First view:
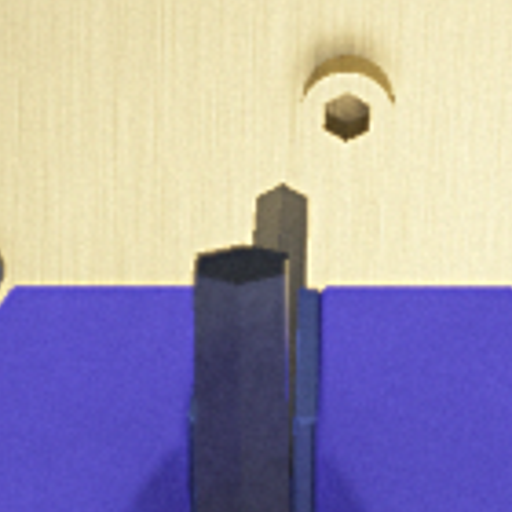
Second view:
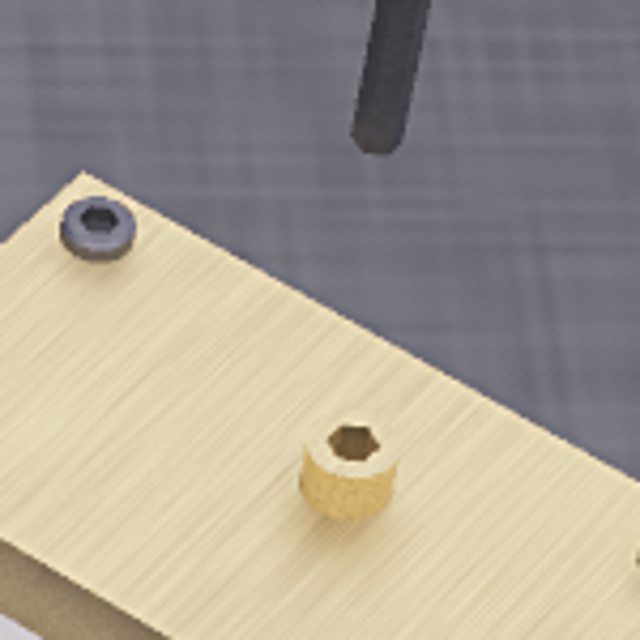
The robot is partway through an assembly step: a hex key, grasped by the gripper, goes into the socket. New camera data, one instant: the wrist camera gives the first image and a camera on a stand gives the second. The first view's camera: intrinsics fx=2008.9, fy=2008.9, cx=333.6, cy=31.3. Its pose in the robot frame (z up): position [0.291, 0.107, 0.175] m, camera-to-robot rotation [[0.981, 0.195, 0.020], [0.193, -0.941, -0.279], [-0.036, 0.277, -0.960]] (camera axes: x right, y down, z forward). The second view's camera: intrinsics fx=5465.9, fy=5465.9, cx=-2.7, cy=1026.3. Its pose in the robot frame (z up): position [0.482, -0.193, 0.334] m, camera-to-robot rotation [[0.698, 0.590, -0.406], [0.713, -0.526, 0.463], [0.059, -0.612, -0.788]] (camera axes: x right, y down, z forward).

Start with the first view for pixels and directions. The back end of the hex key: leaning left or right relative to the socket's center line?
right
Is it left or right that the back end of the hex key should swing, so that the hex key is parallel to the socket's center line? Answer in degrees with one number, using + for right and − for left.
-2.0
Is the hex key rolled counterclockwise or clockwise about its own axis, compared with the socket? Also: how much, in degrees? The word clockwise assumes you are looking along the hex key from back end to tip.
counterclockwise, 2.3 degrees
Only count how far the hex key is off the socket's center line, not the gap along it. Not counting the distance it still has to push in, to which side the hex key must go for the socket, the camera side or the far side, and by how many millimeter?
To the far side, 2.5 mm.
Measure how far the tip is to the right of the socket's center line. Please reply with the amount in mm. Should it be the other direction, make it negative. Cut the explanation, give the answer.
-3.8
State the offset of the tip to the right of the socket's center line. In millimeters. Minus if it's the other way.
-3.8
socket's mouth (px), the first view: (346, 117)
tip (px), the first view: (282, 209)
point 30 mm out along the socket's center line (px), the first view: (333, 258)
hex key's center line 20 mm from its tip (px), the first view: (274, 333)
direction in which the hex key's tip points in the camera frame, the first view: [0.00, -0.28, 0.96]
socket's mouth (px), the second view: (353, 443)
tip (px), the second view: (376, 141)
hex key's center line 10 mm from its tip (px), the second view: (395, 44)
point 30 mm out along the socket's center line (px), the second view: (396, 167)
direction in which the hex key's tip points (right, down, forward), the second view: [-0.09, 0.59, 0.80]
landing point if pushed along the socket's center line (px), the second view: (335, 403)
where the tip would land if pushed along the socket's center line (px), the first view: (303, 82)
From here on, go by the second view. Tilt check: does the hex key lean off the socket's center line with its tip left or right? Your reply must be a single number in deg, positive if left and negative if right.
1.8
